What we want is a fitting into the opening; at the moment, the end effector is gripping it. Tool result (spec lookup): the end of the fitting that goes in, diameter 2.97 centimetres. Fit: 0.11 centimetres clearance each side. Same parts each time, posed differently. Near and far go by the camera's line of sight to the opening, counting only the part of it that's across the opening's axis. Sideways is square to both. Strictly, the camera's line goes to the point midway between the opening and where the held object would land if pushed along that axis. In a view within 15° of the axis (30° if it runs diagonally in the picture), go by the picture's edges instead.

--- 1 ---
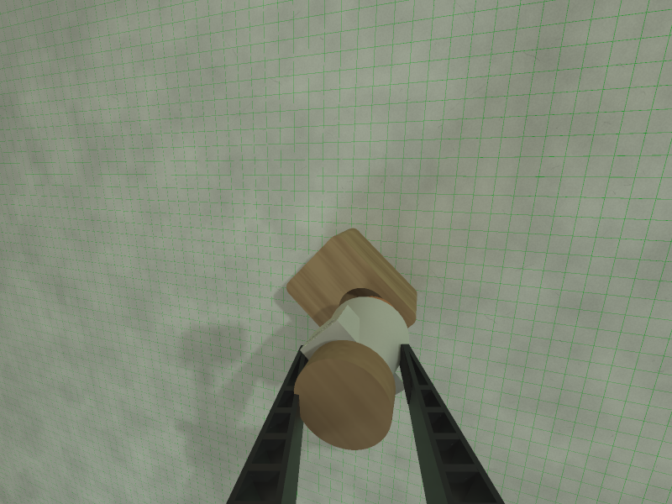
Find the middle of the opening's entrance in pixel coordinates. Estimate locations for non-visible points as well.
(362, 312)
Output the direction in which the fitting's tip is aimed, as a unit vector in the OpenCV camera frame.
[0.29, -0.20, 0.94]

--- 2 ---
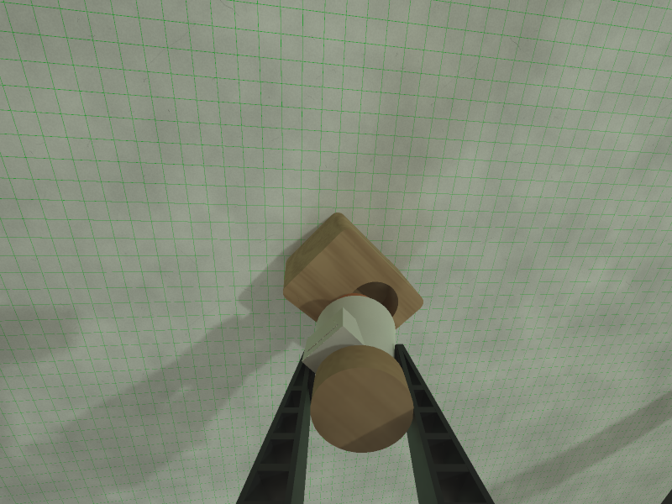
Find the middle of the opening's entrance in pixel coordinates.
(372, 305)
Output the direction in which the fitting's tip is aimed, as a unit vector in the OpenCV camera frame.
[0.03, -0.25, 0.97]
